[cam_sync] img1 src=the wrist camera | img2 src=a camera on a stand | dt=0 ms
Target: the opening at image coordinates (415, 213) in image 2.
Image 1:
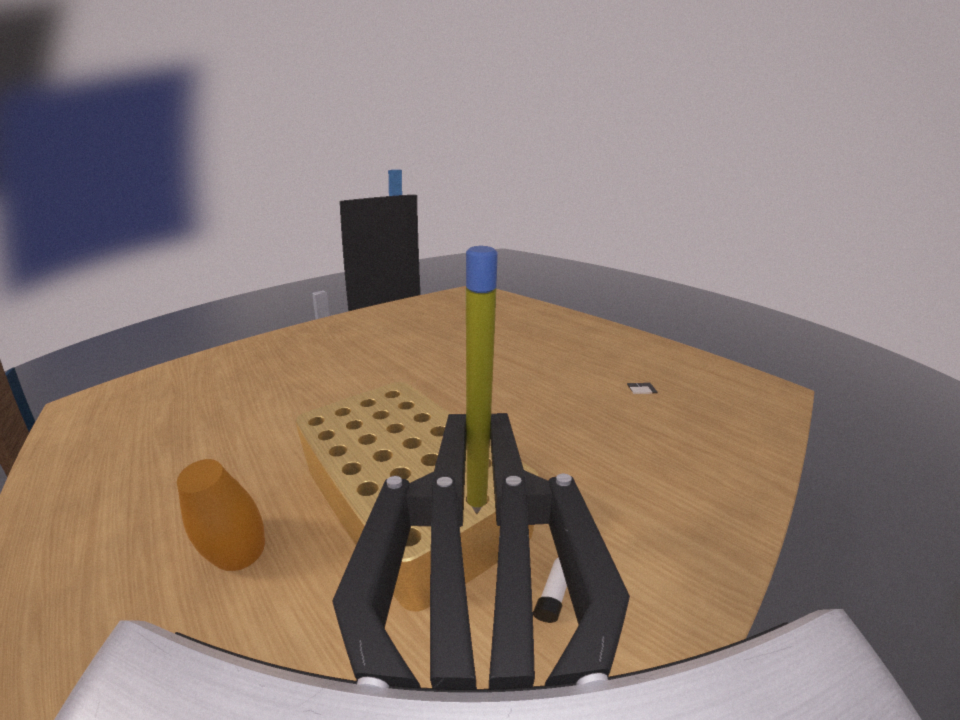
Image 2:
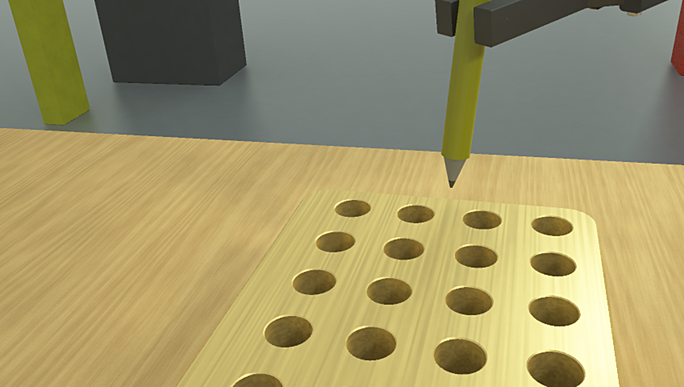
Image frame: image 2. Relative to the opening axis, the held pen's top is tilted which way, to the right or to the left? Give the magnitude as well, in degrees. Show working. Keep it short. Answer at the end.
Lower end at (451, 187)
50 mm back along its center line: (469, 47)
If it were straight, that would be at (455, 50)
The difference has a component of 14.5 px to the right
At about 3.11 px/mm, that's 14.5 / 3.11 = 4.7 mm
Its top leans asin(4.7 / 50) = 5° that way, so its lower end points to the left
Answer: right, 5°
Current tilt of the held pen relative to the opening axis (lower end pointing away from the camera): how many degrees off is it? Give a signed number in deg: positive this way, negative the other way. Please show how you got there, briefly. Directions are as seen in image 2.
Lower end at (451, 187)
50 mm back along its center line: (469, 47)
If it were straight, that would be at (455, 50)
The difference has a component of 4.3 px further from the camera
At about 0.83 px/mm, that's 4.3 / 0.83 = 5.2 mm
Its top leans asin(5.2 / 50) = 6° that way, so its lower end points nearer to the camera
Answer: -6
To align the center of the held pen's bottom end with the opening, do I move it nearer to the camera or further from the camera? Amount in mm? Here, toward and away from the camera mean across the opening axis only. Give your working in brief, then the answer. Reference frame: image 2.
Image 2: lower end at (451, 187), opening at (415, 213)
Image 1: lower end at (476, 513), opening at (477, 498)
Let g be the gap along the axis, d the offset away from image 2's camera, and s the offset to the right in image 2
s ≈ 12.4 mm
In image 2 it looks 9.4 mm out along the axis: 0.87 g + 0.5 d - 0.02 s = 9.4
In image 1 it looks -8.1 mm out along the axis: 0.71 g - 0.47 d - 0.52 s = -8.1
Solving: g = 4.9 mm, d = 10.8 mm
Answer: nearer, 10.8 mm
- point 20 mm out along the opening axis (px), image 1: (477, 471)
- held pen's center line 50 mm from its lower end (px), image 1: (478, 447)
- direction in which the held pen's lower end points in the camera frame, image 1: [-0.02, 0.85, 0.53]
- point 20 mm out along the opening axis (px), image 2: (415, 161)
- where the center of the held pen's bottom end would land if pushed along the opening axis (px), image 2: (450, 199)
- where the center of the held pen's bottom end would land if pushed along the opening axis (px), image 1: (476, 519)
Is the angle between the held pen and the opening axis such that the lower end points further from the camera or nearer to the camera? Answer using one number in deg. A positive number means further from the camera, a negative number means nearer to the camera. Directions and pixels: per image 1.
8
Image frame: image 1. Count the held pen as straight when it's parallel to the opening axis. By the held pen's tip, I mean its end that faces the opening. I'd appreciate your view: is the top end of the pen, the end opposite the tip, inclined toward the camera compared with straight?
Yes
